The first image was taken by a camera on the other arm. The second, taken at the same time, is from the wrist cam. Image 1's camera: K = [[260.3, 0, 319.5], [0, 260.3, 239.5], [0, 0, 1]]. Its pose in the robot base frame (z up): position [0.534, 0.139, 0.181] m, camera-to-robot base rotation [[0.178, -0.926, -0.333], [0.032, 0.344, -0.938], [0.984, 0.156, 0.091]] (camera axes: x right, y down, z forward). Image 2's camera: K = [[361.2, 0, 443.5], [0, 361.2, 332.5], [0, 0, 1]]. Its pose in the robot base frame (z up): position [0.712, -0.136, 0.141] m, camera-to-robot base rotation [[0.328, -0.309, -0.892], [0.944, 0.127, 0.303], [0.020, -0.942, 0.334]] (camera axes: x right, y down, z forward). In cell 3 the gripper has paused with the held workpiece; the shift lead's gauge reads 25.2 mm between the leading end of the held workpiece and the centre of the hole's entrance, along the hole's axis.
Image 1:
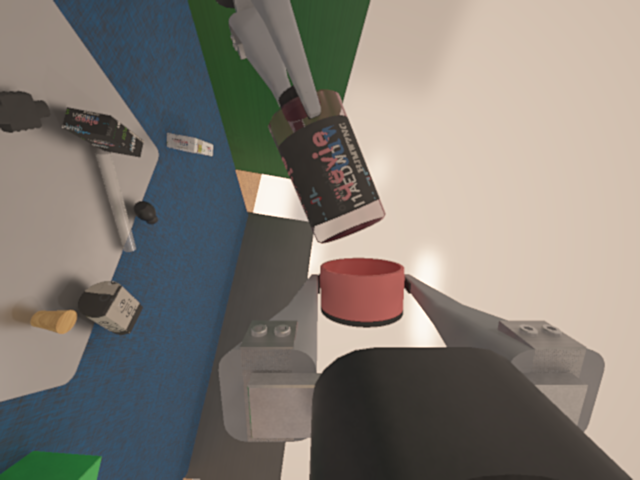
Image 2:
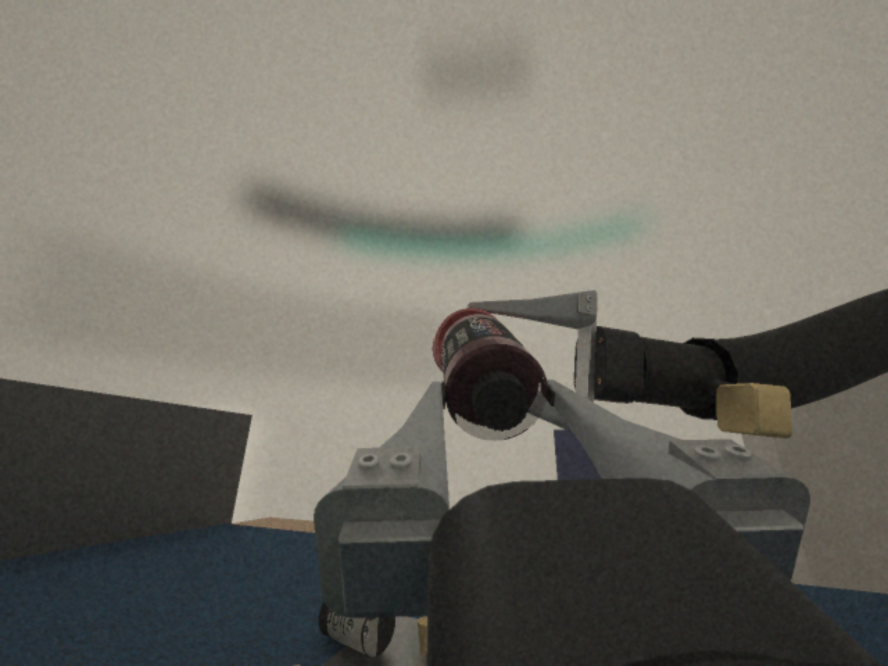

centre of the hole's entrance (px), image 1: [361, 265]
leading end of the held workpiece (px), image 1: [351, 230]
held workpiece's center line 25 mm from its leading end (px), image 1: [338, 196]
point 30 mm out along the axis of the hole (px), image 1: [361, 223]
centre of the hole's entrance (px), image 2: [472, 344]
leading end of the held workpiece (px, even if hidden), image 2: [477, 348]
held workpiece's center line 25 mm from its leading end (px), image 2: [481, 358]
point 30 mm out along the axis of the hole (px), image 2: [479, 338]
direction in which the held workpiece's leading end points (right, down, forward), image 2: [-0.03, -0.22, 0.97]
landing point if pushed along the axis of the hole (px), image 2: [471, 352]
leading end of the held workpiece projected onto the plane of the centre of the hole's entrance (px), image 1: [351, 265]

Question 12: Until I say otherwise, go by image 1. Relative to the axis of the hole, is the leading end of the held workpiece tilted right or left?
right

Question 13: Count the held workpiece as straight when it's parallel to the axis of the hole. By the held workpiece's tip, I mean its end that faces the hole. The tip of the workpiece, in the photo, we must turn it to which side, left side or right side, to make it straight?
left

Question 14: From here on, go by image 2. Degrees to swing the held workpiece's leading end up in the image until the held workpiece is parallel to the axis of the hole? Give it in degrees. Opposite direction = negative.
-22
